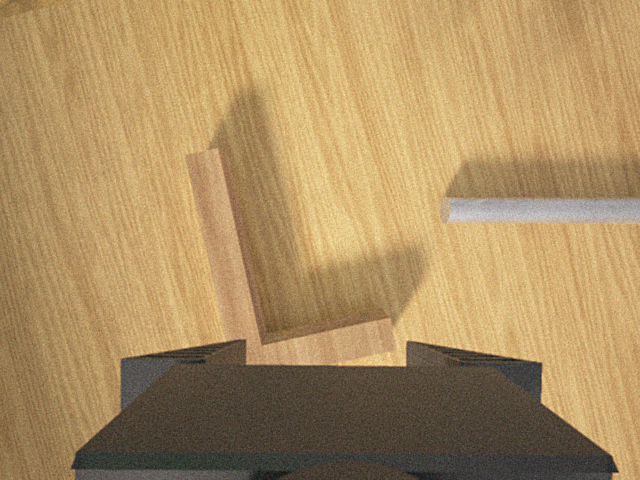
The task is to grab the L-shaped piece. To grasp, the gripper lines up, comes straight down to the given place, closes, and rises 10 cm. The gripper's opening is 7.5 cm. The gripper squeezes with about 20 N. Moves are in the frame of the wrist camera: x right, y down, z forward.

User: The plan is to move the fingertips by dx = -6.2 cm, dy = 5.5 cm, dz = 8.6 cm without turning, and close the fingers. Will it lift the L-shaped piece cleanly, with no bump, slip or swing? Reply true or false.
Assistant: false

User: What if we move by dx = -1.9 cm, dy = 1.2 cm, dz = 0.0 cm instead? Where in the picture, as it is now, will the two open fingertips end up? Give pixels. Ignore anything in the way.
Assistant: [205, 377] and [365, 379]

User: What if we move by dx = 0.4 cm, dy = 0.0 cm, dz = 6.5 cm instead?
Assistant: [275, 317] and [386, 318]

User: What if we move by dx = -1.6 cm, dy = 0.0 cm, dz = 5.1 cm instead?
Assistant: [240, 323] and [359, 324]

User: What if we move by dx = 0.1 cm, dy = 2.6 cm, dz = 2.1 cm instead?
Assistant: [257, 386] and [396, 387]

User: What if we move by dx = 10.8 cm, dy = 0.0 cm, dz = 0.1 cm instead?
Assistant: [475, 350] and [632, 351]

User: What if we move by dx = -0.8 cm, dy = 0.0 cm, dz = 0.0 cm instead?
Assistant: [229, 351] and [389, 352]

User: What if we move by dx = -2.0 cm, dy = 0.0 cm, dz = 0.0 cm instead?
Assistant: [203, 351] and [363, 352]
